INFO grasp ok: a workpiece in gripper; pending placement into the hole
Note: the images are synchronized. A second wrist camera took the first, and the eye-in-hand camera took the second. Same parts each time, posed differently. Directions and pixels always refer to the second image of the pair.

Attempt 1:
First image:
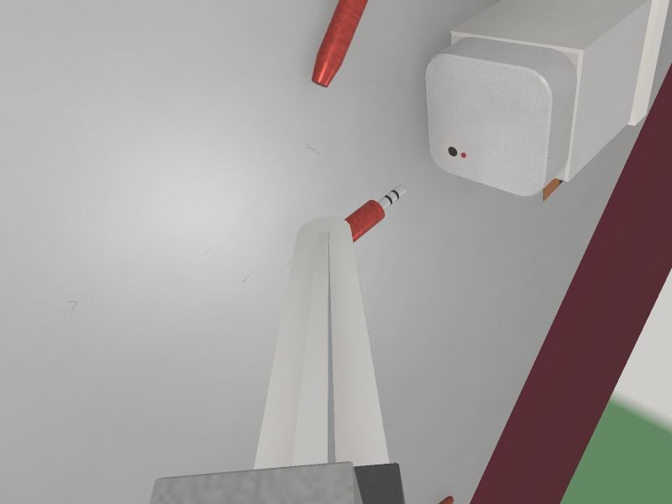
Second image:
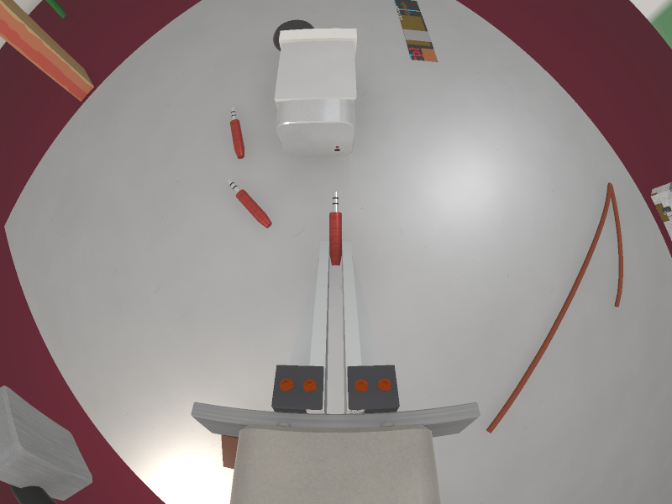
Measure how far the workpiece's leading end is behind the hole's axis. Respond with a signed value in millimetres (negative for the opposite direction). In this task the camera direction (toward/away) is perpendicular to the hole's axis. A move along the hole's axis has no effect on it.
-0.5
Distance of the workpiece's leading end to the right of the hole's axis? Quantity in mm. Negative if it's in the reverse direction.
-1.2
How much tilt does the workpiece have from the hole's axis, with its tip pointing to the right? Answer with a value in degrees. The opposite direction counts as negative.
0
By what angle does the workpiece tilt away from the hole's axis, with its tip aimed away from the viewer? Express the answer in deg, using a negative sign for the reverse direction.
0
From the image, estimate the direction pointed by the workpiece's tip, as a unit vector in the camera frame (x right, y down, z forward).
[-0.01, -0.99, 0.11]
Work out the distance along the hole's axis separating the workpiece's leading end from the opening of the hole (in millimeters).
28.9

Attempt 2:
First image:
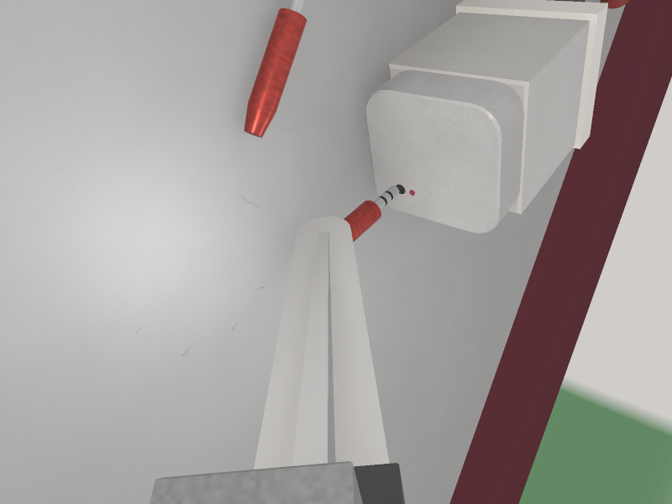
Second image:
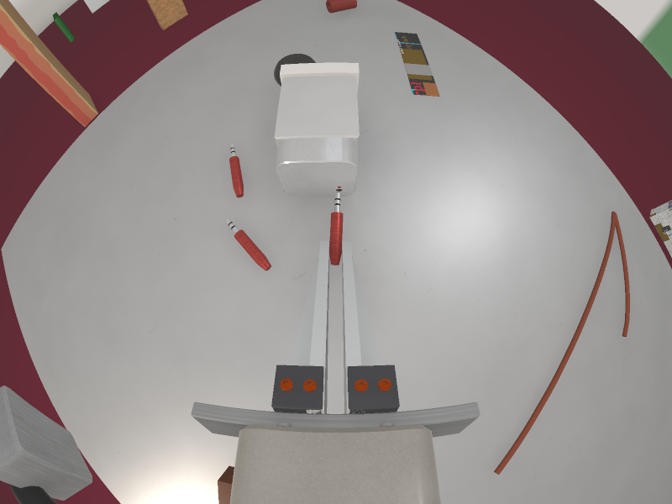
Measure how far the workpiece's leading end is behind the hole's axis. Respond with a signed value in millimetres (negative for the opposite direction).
0.7
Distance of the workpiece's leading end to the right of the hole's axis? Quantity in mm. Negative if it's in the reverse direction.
-0.7
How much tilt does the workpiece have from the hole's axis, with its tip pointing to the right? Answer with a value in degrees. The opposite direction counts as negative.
2
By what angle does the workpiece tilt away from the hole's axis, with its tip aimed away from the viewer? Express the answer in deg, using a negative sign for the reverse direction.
-1
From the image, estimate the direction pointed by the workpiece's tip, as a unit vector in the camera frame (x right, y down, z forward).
[0.04, -0.98, 0.21]
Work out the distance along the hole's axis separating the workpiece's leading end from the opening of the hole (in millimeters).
1.7

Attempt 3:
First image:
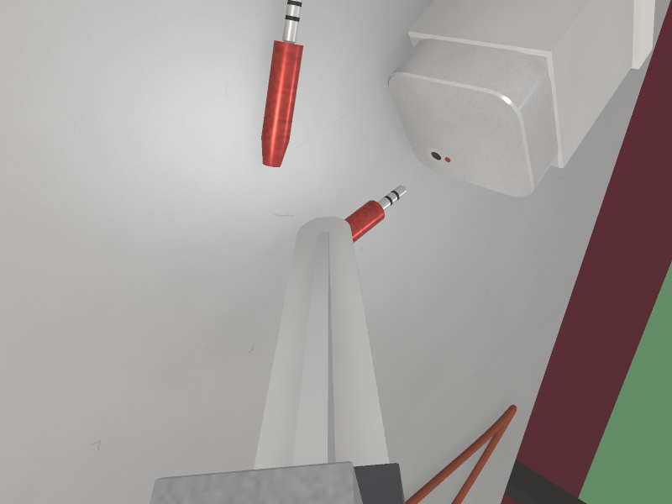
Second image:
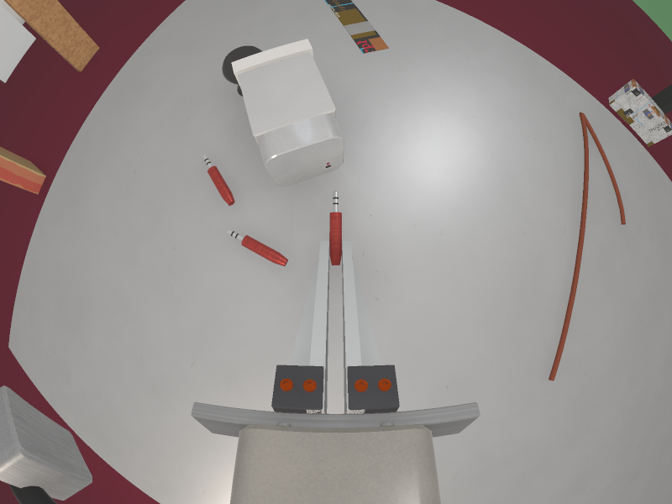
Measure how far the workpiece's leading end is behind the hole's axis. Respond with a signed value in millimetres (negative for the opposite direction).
1.8
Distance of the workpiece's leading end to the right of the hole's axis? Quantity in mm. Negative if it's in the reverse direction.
-1.1
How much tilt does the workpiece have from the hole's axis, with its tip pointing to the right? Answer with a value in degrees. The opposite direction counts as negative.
19
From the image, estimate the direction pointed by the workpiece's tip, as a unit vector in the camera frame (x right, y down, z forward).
[0.00, -0.99, 0.11]
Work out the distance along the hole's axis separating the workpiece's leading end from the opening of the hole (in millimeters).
16.9
